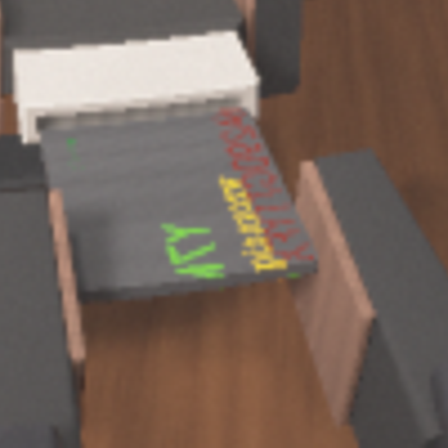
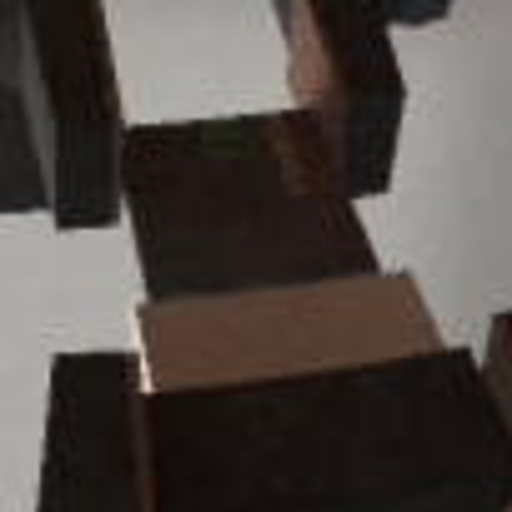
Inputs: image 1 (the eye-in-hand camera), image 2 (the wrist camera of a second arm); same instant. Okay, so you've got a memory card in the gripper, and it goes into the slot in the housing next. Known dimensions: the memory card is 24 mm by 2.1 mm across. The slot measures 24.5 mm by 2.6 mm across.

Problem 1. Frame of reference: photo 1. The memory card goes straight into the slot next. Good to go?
Yes. It's lined up and straight, so slide it straight in.
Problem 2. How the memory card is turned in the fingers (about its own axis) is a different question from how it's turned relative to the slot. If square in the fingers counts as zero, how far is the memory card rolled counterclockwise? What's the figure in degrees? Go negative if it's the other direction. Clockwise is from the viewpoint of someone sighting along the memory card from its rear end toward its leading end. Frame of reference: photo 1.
0.0
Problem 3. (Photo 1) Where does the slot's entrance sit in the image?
[141, 115]
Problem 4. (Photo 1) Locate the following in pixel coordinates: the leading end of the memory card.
[144, 126]
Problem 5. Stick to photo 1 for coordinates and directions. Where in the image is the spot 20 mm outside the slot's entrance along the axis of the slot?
[170, 206]
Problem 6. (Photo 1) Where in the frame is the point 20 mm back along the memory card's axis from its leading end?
[175, 219]
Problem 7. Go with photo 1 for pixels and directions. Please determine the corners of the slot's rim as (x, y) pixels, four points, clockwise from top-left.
[36, 115], [244, 94], [244, 112], [36, 133]
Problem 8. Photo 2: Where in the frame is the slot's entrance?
[271, 306]
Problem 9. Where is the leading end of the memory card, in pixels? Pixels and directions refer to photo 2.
[266, 291]
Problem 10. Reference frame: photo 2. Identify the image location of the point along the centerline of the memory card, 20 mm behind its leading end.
[231, 181]
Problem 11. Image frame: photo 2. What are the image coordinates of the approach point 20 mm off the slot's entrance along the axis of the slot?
[235, 194]
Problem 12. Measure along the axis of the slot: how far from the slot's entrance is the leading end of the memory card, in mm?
2.6 mm
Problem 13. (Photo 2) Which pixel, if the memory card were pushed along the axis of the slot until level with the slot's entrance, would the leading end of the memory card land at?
[271, 307]
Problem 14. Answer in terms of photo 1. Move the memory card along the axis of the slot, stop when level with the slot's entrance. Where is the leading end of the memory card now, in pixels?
[141, 115]
